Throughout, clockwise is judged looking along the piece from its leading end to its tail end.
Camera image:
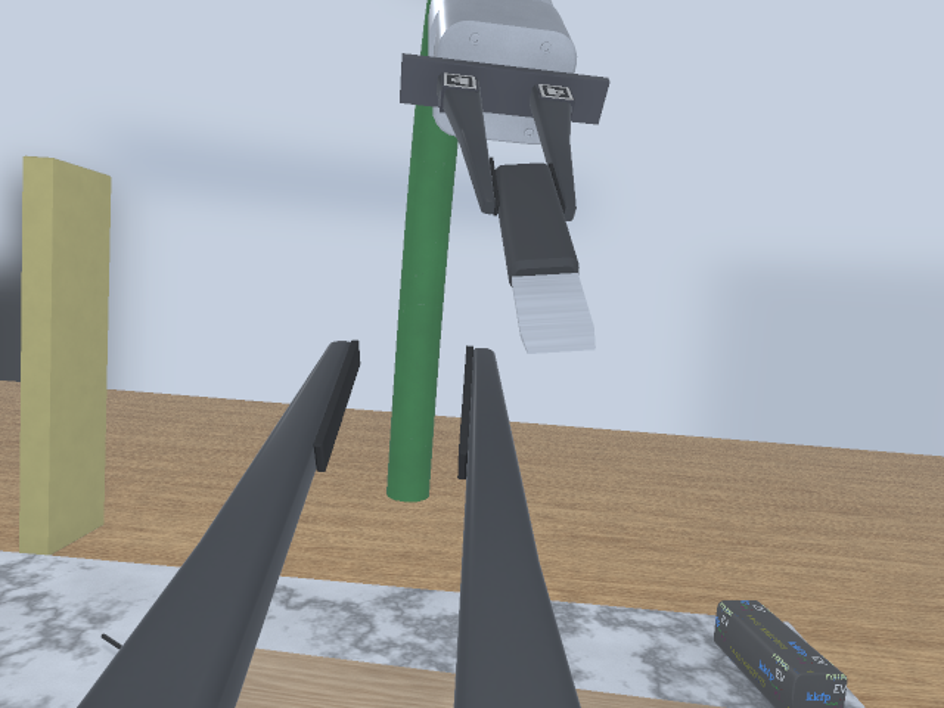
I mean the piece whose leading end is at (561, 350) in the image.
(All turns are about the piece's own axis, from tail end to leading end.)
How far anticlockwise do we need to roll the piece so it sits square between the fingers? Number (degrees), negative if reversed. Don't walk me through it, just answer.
-9.6
